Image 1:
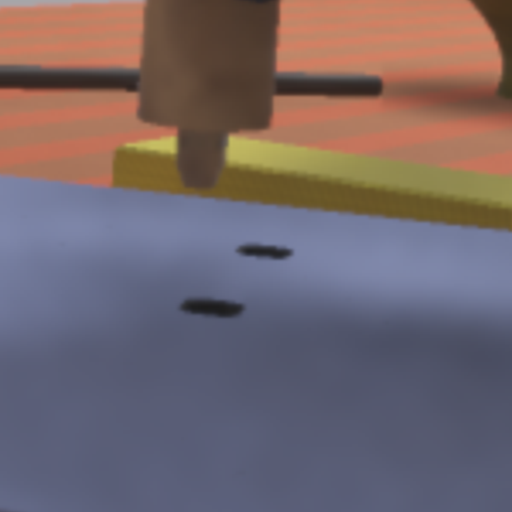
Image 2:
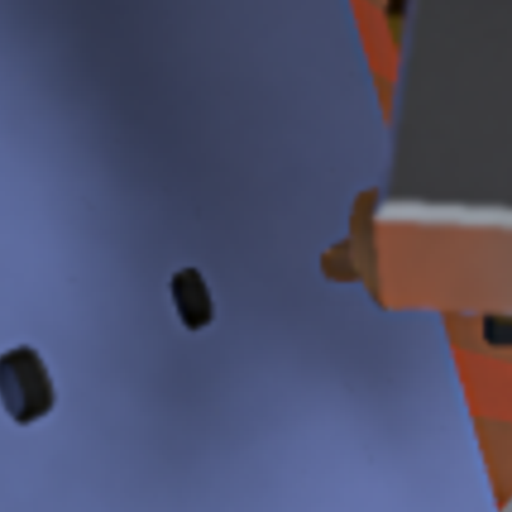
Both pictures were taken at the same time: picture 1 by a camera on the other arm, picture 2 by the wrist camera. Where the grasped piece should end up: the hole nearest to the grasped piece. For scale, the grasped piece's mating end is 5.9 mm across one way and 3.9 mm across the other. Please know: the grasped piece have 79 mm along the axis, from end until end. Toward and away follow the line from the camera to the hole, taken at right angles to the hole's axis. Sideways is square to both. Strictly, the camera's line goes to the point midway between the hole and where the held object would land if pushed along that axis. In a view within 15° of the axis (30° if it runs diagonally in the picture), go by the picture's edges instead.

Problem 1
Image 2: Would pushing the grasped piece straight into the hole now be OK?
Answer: No. Shift the grasped piece 6.7 mm toward the viewer. Then slide it straight in.
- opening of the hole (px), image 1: (212, 307)
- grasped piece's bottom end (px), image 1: (199, 185)
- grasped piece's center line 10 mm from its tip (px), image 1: (207, 70)
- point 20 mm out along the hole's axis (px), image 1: (228, 84)
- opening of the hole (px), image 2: (192, 299)
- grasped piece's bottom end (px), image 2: (327, 265)
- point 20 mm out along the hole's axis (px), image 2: (381, 249)
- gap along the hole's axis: 11.7 mm
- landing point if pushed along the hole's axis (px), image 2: (222, 293)
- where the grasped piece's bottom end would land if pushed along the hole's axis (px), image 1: (189, 320)

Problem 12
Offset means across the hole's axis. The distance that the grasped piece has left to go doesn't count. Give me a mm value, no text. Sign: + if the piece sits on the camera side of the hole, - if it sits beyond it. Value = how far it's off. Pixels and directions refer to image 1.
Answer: 6.5

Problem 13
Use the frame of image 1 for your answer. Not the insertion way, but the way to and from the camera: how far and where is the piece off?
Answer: 6.5 mm too close to the camera

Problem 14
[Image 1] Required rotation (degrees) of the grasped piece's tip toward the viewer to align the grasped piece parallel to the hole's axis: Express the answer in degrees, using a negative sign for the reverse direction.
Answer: 0
